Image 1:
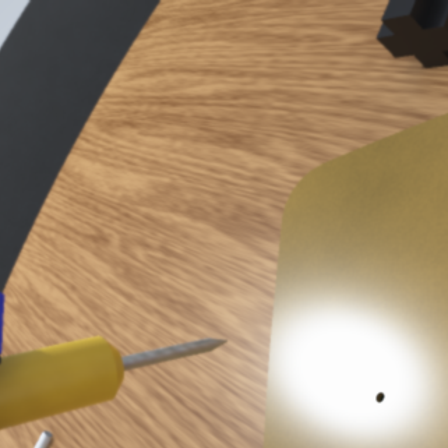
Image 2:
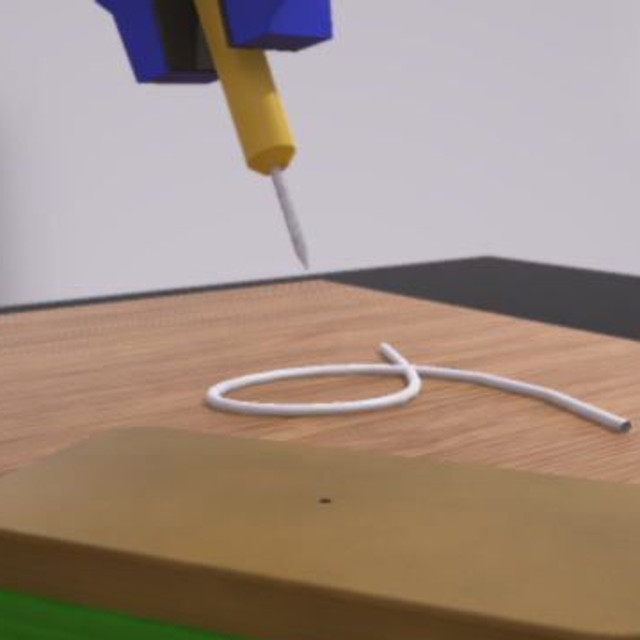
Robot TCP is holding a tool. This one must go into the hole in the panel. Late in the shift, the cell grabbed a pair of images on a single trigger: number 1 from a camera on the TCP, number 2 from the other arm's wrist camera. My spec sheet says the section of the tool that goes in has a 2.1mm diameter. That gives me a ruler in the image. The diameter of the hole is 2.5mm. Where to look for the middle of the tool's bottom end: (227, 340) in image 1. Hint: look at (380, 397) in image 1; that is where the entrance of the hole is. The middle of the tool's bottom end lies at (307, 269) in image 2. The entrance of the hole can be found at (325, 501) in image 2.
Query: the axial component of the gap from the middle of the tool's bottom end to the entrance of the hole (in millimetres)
43 mm
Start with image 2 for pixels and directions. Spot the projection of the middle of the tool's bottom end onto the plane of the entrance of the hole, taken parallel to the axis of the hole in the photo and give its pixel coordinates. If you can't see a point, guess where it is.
(308, 501)
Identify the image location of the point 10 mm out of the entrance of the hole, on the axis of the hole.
(325, 451)
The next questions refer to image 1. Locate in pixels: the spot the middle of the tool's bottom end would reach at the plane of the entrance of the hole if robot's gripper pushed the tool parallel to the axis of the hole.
(385, 409)
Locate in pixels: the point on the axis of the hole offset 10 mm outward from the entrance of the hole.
(350, 383)
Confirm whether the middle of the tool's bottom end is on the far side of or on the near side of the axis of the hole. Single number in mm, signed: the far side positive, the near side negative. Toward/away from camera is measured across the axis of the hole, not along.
-3
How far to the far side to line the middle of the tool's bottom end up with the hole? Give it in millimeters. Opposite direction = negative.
3
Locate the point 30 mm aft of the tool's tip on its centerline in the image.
(45, 382)
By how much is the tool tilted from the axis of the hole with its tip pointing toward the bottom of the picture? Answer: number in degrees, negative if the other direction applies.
-29
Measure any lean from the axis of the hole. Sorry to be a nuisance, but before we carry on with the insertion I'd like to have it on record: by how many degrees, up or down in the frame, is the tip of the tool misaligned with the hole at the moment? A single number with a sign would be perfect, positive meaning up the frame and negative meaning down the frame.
+29°
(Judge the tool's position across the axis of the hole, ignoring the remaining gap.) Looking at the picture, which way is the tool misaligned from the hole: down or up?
Down
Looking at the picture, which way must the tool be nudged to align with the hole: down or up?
Up
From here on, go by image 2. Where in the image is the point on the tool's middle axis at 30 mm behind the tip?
(256, 110)
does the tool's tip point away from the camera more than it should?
no
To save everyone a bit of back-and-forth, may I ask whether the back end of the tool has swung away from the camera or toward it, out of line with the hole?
Away
